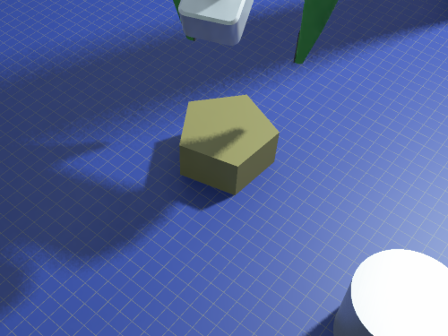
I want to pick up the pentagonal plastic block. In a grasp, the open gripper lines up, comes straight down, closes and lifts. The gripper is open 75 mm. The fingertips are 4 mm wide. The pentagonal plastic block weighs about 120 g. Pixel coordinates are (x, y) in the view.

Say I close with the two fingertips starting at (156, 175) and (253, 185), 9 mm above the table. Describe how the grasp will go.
It slips out of the fingers as they lift.
